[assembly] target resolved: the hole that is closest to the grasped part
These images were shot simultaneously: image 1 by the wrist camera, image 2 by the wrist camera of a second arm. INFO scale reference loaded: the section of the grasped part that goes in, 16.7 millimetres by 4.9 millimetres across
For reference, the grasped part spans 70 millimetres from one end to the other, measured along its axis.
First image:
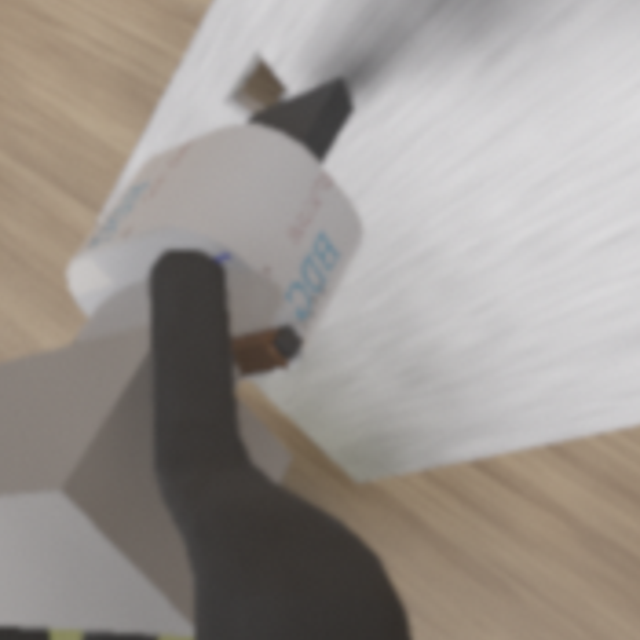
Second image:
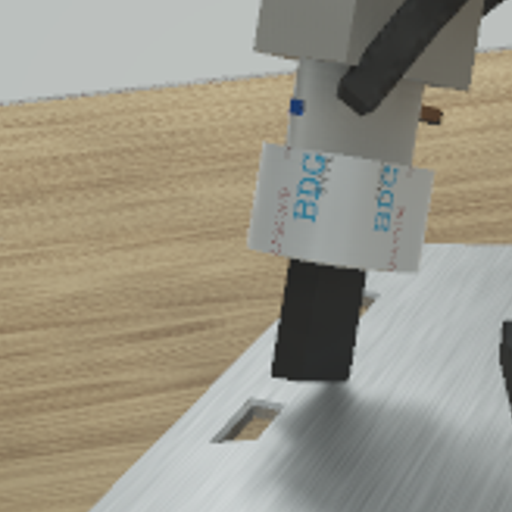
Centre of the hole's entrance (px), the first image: [257, 94]
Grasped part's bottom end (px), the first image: [308, 107]
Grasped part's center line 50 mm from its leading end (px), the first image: [122, 403]
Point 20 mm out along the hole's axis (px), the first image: [163, 189]
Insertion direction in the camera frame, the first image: [0.68, -0.64, 0.36]
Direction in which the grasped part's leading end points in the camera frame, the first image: [0.50, -0.61, 0.62]
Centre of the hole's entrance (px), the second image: [250, 420]
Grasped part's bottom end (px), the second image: [313, 379]
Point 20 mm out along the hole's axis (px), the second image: [240, 300]
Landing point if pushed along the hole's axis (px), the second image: [314, 394]
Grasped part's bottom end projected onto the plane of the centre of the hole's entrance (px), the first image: [320, 94]

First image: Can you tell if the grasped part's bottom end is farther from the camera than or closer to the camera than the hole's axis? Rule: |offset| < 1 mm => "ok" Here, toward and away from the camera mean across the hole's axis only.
Closer

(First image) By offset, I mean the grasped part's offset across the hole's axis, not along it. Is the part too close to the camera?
Yes.

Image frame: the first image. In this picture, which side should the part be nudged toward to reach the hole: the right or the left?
It should be nudged toward the left.

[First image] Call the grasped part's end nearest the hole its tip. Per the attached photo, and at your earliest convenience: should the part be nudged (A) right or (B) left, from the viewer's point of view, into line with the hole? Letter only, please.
B

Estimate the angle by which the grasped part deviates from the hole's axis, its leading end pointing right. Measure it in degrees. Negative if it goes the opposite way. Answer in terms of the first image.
-8

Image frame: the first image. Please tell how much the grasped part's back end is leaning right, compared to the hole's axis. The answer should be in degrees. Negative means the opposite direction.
8

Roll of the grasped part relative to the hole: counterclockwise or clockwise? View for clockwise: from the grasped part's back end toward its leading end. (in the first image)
Clockwise

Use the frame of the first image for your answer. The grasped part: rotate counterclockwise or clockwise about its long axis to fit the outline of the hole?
Counterclockwise

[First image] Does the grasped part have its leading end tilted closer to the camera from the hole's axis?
No

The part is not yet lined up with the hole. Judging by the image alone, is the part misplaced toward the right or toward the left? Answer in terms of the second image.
Toward the right

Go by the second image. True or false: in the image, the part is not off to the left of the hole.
True

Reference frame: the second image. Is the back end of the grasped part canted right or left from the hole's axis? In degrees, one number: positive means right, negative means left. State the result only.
14

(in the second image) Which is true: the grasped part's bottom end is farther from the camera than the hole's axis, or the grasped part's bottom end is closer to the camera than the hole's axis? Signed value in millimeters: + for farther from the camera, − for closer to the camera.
9.4

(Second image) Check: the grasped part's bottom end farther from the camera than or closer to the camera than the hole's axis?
Farther
